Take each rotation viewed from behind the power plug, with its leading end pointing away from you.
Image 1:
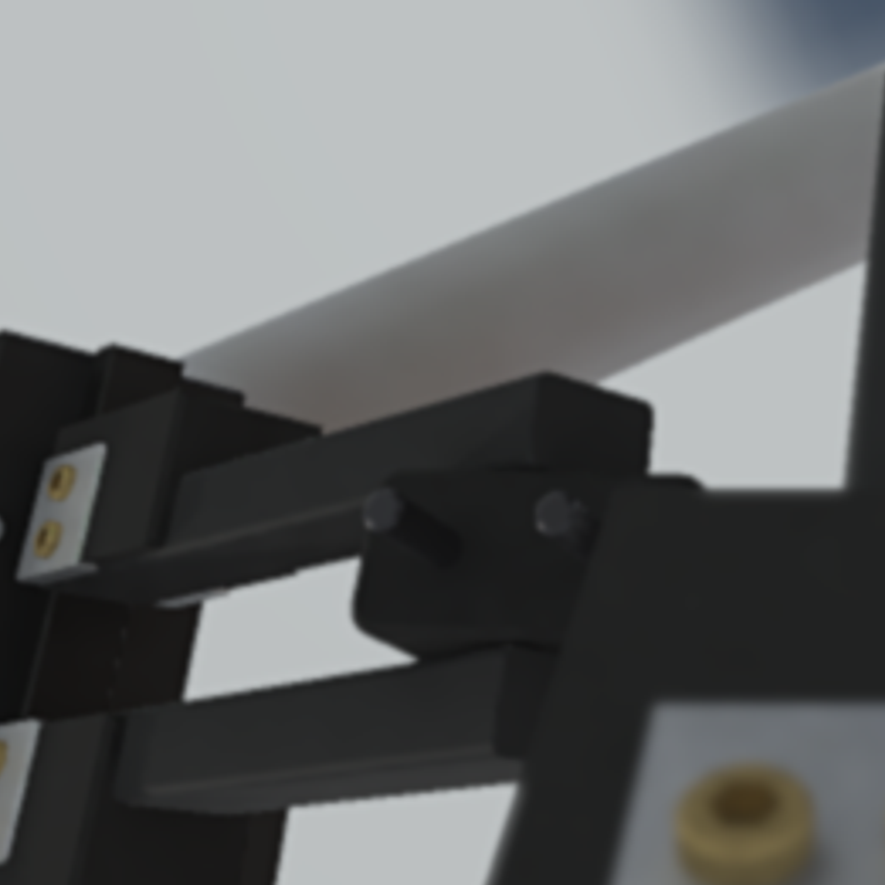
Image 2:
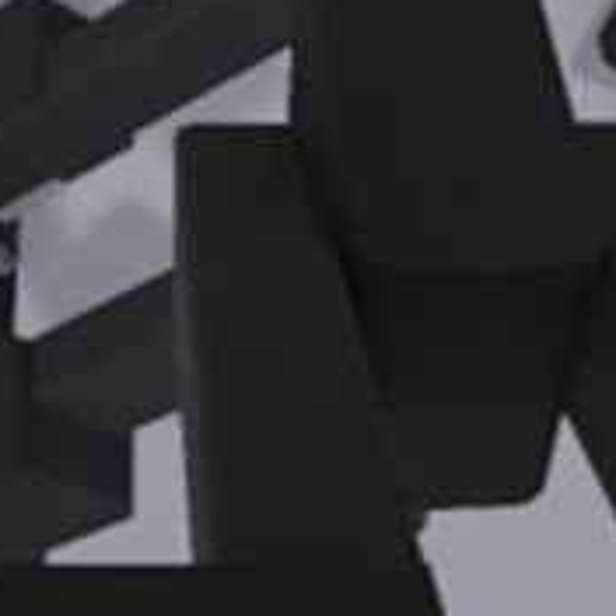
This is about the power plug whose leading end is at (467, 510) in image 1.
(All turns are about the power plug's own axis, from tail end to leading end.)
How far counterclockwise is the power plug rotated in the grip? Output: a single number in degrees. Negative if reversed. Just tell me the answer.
2
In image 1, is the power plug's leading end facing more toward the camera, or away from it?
toward
